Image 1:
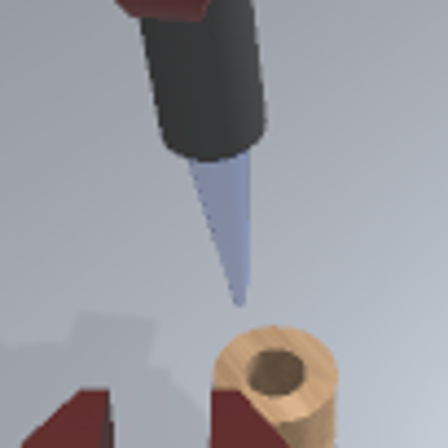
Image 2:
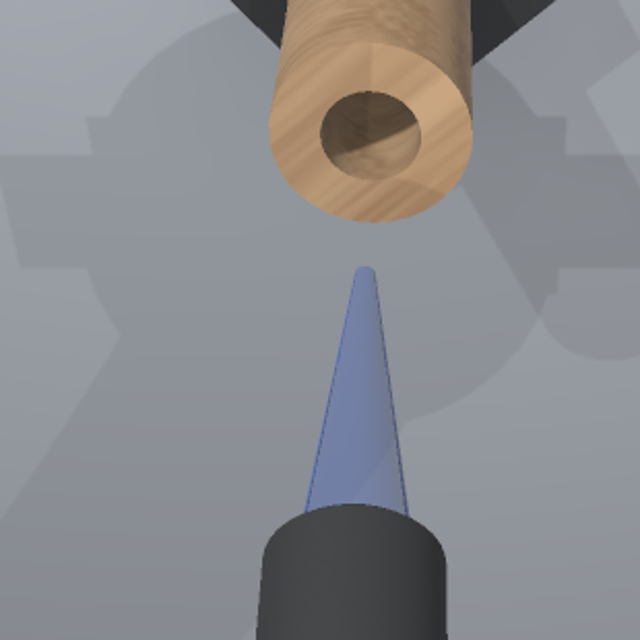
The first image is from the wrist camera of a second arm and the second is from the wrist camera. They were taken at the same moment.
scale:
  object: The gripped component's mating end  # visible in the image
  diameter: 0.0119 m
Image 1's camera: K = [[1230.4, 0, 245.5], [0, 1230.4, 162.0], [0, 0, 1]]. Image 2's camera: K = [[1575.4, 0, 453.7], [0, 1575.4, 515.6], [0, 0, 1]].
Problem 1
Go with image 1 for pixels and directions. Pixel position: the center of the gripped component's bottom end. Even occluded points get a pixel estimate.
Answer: (240, 303)
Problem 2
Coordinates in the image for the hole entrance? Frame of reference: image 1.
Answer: (275, 372)
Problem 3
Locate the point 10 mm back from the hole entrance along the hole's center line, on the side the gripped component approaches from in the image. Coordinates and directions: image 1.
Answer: (274, 339)
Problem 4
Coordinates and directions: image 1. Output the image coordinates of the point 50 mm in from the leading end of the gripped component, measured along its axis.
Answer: (209, 97)
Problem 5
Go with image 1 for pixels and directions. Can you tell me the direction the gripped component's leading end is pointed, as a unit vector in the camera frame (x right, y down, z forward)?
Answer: [0.10, 0.75, 0.65]
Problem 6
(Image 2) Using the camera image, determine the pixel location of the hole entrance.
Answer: (370, 136)
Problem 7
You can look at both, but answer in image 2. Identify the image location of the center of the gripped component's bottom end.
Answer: (365, 274)
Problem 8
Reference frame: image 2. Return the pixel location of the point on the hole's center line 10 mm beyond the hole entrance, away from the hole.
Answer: (367, 181)
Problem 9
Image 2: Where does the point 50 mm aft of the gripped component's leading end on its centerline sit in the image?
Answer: (352, 615)
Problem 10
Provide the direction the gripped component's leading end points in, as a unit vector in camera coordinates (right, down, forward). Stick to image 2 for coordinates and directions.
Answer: [-0.01, -0.76, 0.66]
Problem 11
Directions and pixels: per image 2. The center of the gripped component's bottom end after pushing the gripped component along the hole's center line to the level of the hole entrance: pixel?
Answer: (371, 183)
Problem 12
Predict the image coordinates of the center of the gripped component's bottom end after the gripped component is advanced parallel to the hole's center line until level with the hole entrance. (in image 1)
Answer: (243, 368)
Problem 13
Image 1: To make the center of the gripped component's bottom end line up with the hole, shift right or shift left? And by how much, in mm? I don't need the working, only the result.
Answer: Right, 6.5 mm
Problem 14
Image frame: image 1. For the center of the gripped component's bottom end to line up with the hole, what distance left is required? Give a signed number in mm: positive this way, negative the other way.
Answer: -6.5
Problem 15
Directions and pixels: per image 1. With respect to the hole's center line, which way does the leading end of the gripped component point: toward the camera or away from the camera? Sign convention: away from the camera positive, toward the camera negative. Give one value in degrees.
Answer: 0
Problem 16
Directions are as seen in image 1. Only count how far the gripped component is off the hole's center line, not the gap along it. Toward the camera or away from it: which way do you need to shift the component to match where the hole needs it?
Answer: Toward
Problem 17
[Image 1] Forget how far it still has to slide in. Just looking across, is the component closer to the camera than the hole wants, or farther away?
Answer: farther away
